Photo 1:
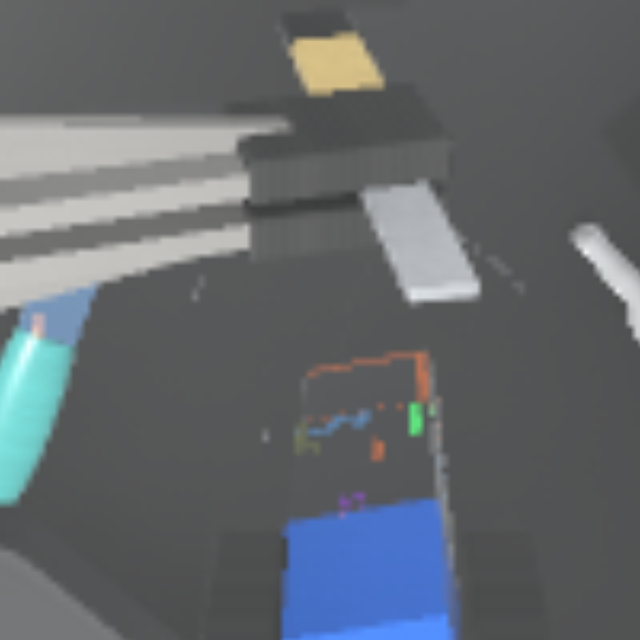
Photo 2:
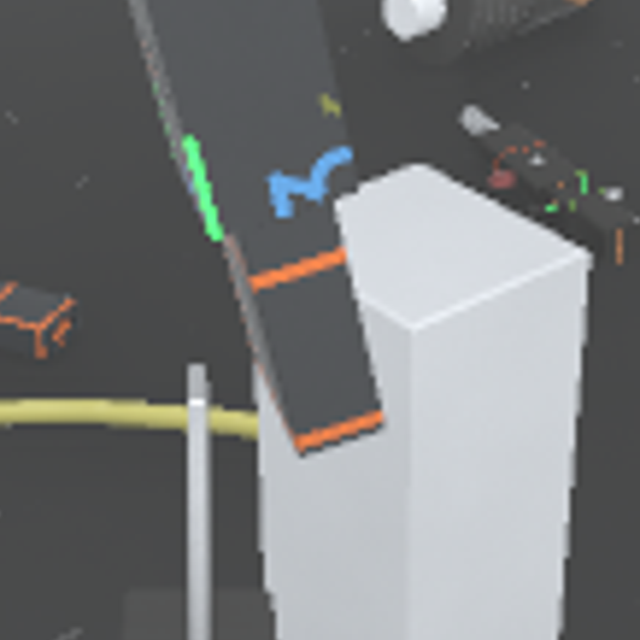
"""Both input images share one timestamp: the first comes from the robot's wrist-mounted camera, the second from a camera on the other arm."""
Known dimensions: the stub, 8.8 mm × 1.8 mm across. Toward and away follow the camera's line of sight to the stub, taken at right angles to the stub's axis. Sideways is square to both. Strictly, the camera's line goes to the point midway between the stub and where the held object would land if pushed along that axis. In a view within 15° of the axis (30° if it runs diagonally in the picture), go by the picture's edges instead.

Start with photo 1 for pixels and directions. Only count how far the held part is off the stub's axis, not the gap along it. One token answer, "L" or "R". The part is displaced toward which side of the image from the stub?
L
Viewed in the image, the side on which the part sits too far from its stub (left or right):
Left
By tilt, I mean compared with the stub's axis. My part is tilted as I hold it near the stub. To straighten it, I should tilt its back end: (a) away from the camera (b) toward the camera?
a
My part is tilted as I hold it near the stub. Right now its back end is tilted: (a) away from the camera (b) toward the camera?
b
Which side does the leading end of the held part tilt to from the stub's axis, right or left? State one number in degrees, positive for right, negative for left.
7
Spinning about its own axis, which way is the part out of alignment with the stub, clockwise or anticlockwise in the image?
It's out anticlockwise.
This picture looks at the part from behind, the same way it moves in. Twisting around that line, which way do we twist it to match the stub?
Clockwise.
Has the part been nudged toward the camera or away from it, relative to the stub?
Away from it
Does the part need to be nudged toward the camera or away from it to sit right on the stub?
Toward it
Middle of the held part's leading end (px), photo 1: [372, 387]
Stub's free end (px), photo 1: [445, 295]
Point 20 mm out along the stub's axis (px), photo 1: [491, 390]
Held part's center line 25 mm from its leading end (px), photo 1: [372, 472]
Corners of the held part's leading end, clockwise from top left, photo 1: [305, 368], [427, 346], [438, 406], [318, 427]
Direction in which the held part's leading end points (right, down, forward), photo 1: [0.05, -0.30, 0.95]
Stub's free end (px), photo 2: [196, 381]
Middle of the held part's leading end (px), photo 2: [320, 397]
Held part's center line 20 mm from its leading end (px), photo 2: [268, 196]
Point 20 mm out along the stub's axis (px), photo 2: [194, 165]
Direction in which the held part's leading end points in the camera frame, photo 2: [0.25, 0.80, 0.55]
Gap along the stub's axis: 2.2 mm
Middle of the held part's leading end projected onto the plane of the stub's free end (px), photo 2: [319, 421]
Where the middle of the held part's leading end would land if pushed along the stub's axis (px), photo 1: [368, 376]
